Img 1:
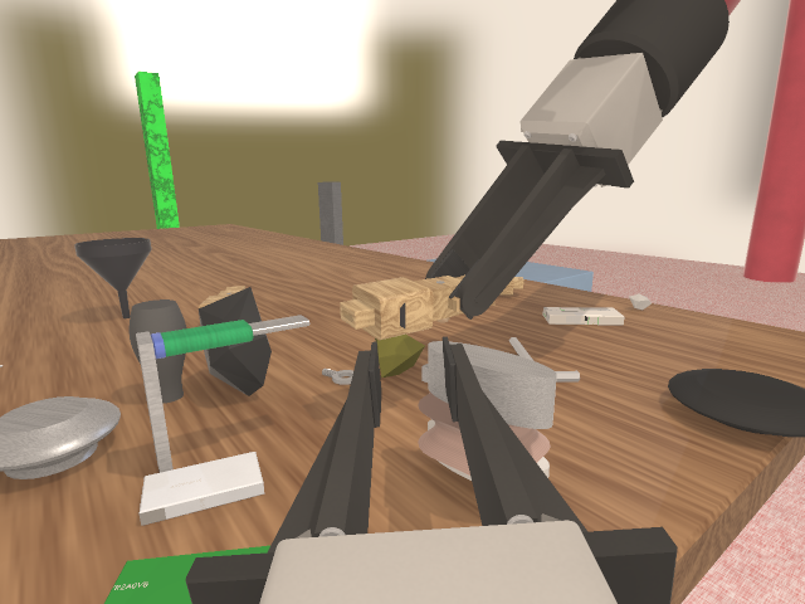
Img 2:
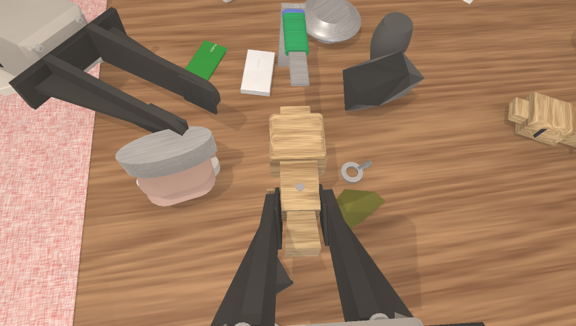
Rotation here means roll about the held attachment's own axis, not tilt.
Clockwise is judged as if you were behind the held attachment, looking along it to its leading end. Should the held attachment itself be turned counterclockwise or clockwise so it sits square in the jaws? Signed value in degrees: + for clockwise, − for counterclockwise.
-4
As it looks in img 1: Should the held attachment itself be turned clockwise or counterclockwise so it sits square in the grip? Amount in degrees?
4° clockwise
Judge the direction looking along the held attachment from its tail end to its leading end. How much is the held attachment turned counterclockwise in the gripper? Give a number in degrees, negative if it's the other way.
-4
